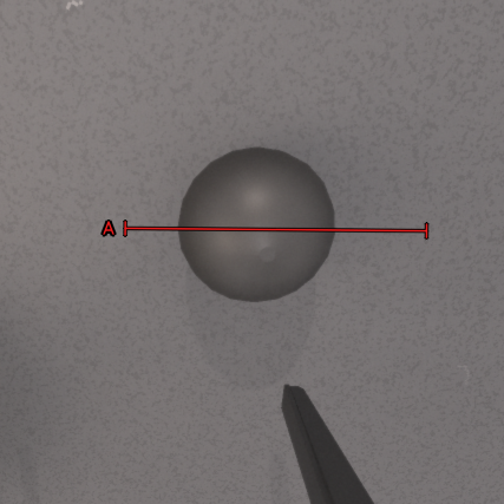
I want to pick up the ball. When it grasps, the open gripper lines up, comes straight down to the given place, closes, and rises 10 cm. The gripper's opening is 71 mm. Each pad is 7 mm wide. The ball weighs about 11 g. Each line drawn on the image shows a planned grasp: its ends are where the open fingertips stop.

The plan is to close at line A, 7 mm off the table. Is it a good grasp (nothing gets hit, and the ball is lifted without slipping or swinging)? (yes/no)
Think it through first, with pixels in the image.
Open fingertips: [125, 228] and [426, 230]
Way in: clear.
The fingers overlap it by 26 mm from their tips.
Width at the pads: 32 mm
Once gripped, the pads press on it about 10° from head-on.
Weight: about 11 g
Center of mass: [254, 226], 4 mm horizontally from the middle of where it's gripped
The pads can hold that.
Answer: yes
